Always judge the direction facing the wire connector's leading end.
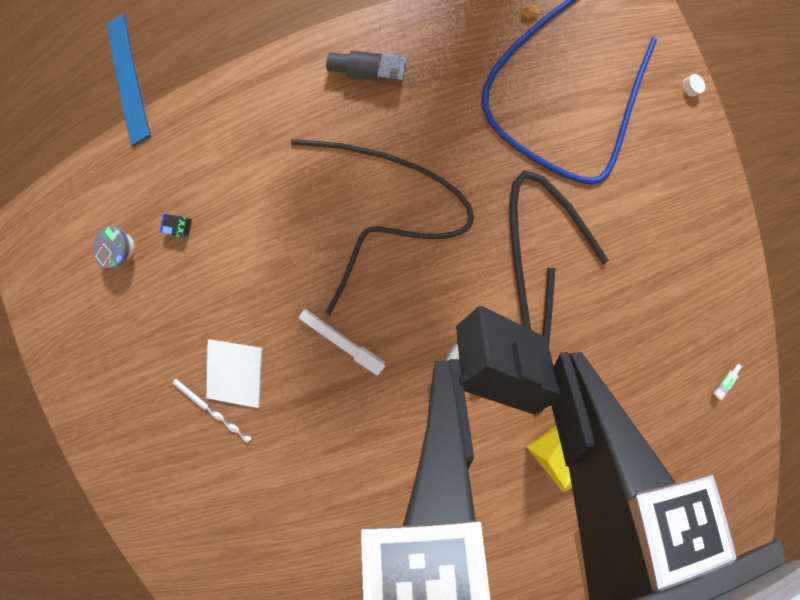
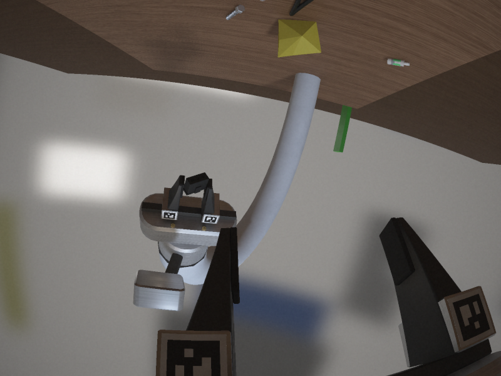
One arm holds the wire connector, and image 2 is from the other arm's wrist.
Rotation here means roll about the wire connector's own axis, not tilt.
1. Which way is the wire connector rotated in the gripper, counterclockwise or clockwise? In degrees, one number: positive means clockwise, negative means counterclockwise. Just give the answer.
-32
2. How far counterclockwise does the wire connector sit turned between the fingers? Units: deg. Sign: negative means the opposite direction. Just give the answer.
32
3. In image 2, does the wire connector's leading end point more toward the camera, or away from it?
toward
